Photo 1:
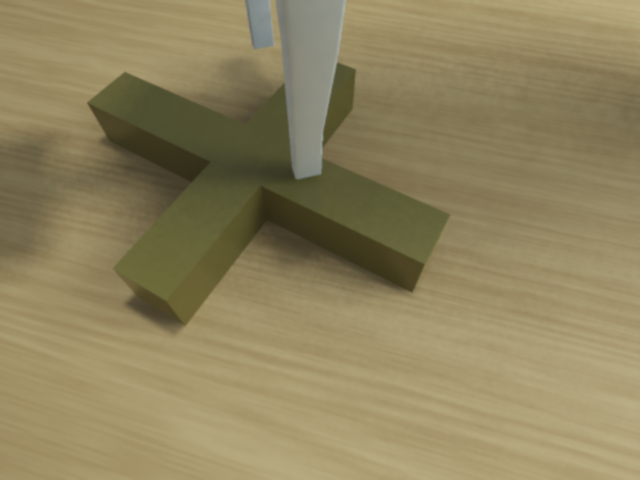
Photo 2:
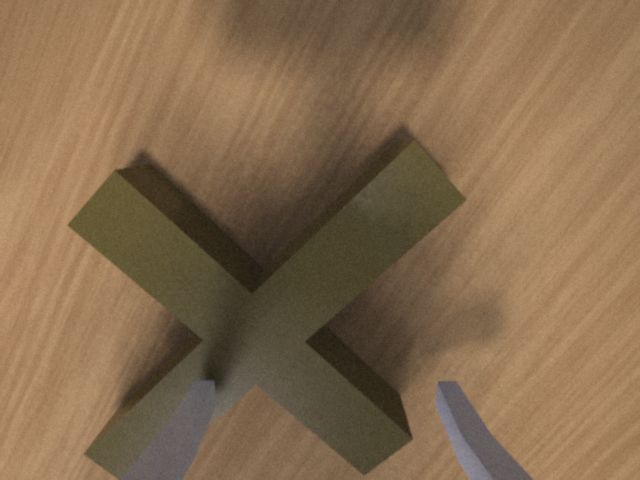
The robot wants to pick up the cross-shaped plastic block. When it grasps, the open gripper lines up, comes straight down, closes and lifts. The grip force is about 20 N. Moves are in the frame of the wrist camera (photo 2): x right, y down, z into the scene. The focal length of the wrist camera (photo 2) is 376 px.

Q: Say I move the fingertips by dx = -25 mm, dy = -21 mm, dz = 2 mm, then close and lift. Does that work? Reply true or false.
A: true

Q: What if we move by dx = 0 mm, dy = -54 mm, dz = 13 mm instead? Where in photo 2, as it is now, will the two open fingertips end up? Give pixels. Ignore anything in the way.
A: [224, 241] and [425, 240]

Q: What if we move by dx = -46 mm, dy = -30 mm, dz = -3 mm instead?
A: [81, 310] and [305, 310]
